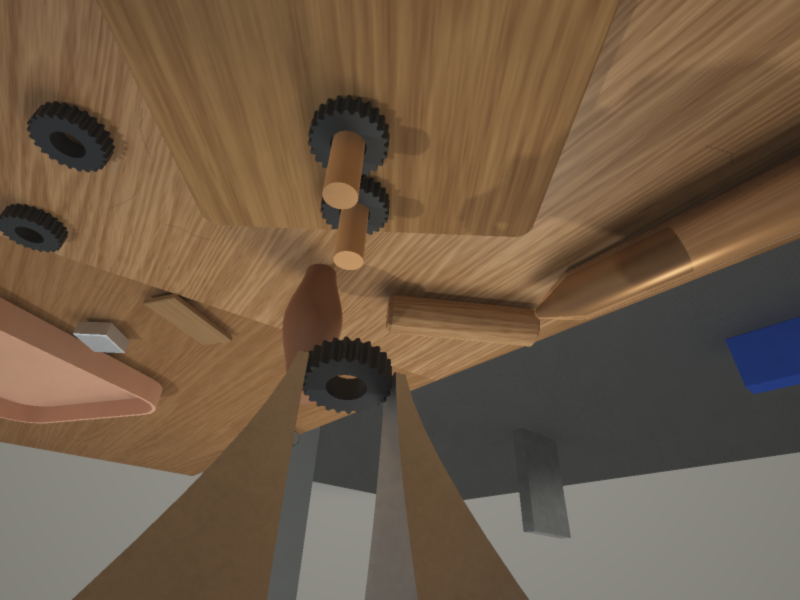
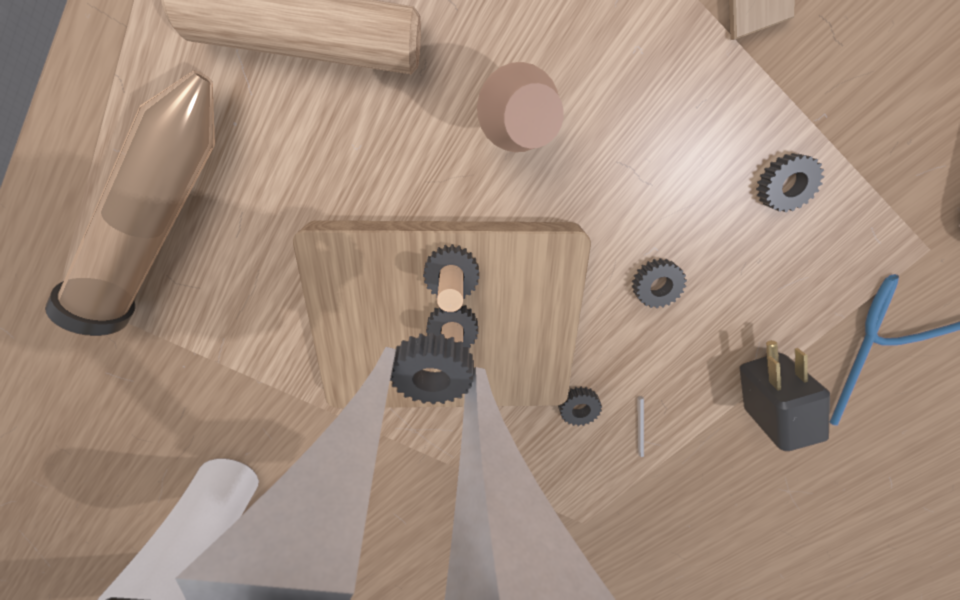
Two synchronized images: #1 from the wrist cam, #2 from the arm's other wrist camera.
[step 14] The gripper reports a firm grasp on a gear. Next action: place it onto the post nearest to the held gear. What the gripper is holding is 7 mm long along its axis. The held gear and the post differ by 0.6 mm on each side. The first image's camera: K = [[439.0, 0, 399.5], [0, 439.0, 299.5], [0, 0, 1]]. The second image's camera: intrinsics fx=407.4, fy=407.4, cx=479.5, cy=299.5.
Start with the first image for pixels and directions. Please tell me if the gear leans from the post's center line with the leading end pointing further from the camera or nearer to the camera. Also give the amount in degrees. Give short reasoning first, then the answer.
If it were straight, the gear would be seen about 65° from end-on
It's seen about 51° from end-on
Its rear end leans 65 - 51 = 14° nearer to the camera, so its leading end points further from the camera
Final answer: Further, 14°
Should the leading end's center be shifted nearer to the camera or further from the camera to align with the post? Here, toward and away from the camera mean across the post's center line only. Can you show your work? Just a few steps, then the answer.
The first image: leading end at (348, 366), post at (348, 260)
The second image: leading end at (433, 360), post at (450, 300)
Let g be the gap along the axis, d the offset away from the first image's camera, and s the offset to the right in the first image
s ≈ 3.8 mm
In the first image it looks 28.4 mm out along the axis: 0.78 g + 0.62 d - 0.01 s = 28.4
In the second image it looks 17.7 mm out along the axis: 0.47 g - 0.88 d - 0.07 s = 17.7
Solving: g = 37.0 mm, d = -0.7 mm
Final answer: Further
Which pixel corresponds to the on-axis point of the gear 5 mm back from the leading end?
(347, 381)
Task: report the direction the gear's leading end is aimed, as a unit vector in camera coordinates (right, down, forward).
[0.00, -0.67, 0.74]
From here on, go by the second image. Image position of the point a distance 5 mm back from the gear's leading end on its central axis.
(432, 374)
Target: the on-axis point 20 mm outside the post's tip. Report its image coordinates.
(448, 329)
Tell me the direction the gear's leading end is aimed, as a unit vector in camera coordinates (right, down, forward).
[0.00, -0.67, 0.74]
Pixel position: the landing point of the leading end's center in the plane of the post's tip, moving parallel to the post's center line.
(439, 300)
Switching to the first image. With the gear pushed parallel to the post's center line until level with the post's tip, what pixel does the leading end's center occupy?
(360, 261)
